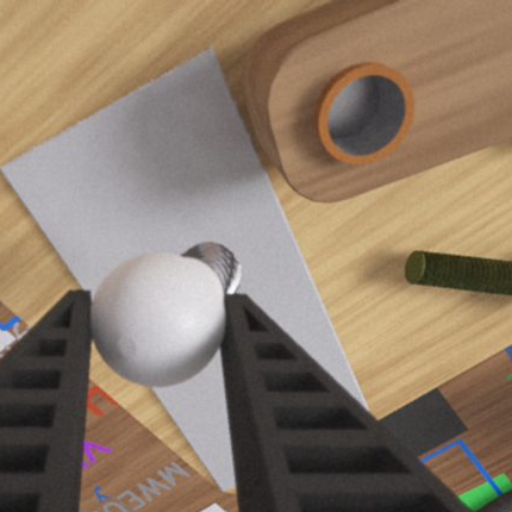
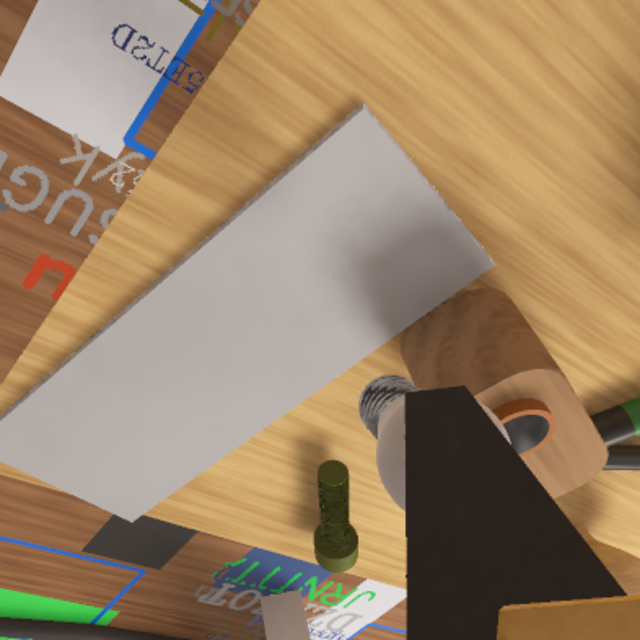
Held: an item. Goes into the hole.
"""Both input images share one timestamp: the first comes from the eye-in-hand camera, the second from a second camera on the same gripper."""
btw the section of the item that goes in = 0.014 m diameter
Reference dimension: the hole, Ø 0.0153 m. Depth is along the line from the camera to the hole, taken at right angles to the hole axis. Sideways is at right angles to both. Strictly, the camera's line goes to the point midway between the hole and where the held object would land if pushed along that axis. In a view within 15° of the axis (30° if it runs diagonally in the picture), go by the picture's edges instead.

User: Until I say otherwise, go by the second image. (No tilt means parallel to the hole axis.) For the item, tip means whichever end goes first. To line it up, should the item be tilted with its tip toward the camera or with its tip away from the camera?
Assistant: Tilt it 23.8° with its tip toward the camera.
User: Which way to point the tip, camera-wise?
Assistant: Toward the camera.
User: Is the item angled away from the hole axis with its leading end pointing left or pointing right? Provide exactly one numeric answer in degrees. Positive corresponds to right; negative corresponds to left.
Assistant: -13.5
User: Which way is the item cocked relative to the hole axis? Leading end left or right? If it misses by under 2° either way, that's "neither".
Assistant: left
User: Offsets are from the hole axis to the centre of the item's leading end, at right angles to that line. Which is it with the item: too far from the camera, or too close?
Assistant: Too close to the camera, 35.8 mm.
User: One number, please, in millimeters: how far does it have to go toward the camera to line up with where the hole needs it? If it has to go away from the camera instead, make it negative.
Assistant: -35.8 mm
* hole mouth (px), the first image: (366, 116)
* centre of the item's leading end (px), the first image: (212, 271)
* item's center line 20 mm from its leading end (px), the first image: (177, 302)
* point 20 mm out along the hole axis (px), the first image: (407, 144)
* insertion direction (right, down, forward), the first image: [-0.04, -0.53, 0.85]
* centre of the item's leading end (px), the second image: (387, 403)
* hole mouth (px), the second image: (519, 435)
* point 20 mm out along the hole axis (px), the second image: (558, 503)
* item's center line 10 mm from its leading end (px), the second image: (403, 419)
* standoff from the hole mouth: 3.0 mm
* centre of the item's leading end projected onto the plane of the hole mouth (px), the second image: (383, 393)
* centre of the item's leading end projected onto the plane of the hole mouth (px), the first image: (210, 265)
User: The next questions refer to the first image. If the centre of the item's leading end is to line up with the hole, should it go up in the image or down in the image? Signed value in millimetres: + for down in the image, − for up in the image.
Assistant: -31.5
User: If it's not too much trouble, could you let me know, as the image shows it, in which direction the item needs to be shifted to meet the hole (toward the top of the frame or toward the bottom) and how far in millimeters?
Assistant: Toward the top of the frame, 31.5 mm
